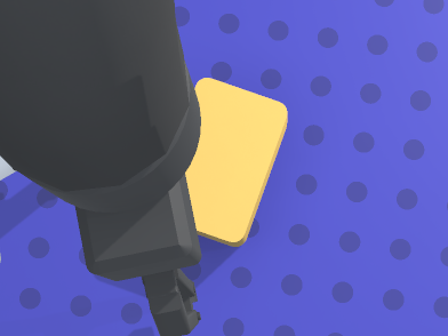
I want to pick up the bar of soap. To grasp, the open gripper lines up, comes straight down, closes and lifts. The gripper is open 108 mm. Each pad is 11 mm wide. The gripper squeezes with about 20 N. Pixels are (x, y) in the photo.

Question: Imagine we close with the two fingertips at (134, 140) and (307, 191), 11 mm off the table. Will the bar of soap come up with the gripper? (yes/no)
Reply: yes
